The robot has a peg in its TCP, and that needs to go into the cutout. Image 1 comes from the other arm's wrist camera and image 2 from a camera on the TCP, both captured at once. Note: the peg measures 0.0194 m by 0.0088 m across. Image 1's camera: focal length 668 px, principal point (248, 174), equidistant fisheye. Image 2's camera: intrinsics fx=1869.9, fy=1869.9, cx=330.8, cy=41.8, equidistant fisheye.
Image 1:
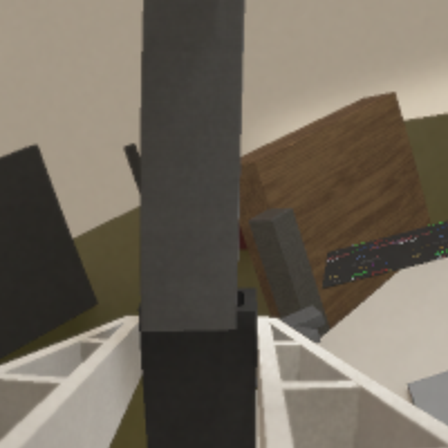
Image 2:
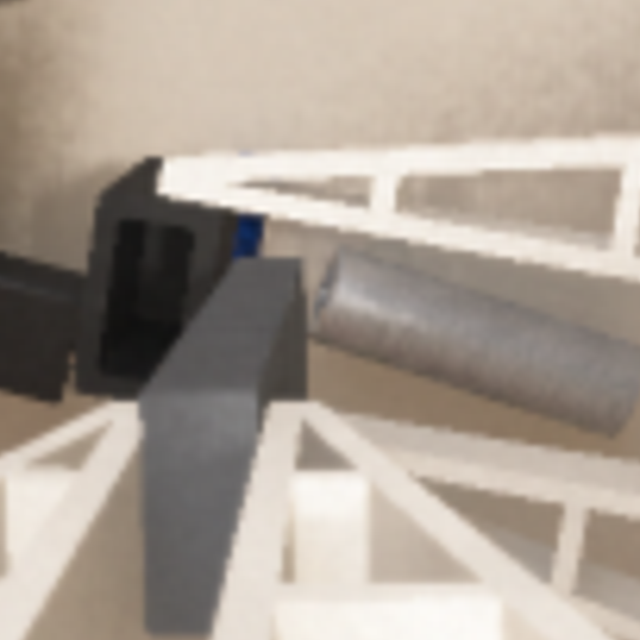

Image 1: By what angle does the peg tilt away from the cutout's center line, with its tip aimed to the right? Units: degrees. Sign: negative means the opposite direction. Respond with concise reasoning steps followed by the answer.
Tip at (187, 323)
50 mm back along its center line: (190, 79)
If it were straight, that would be at (183, 79)
The difference has a component of 7.7 px to the right
At about 5.13 px/mm, that's 7.7 / 5.13 = 1.5 mm
Its tail end leans asin(1.5 / 50) = 2° that way, so its tip points to the left
So: -2
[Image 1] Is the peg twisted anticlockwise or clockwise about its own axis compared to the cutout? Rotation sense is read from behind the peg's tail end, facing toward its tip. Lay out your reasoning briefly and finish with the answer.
Across its tip, its midline runs from (141, 323) to (233, 321)
Matched to the cutout, that would run from (141, 320) to (234, 324)
So it's rolled about 9° anticlockwise
So: anticlockwise
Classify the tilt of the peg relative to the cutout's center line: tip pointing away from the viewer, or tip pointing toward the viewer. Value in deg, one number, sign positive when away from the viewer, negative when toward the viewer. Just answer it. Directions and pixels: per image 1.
-1
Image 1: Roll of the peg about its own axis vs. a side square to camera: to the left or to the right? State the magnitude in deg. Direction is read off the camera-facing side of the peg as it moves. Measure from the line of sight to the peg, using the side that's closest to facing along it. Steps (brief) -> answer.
Across its tip, its midline runs from (141, 323) to (233, 321)
Square to the camera, that would run from (141, 322) to (233, 323)
So it's rolled about 5° to the right
So: right, 5°
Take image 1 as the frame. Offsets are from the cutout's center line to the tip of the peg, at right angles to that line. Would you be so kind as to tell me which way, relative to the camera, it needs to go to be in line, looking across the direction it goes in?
Away from the camera
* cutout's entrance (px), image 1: (199, 298)
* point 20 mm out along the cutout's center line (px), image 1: (197, 214)
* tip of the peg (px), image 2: (271, 333)
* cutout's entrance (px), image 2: (145, 301)
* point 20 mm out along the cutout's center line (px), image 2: (127, 329)
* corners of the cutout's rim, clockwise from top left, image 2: (118, 216), (196, 229), (172, 386), (96, 373)
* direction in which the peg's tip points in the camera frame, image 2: [0.03, 0.01, 1.00]
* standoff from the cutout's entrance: 0.5 mm
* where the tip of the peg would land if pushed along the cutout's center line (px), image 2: (271, 332)
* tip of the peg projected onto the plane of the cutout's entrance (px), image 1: (187, 325)
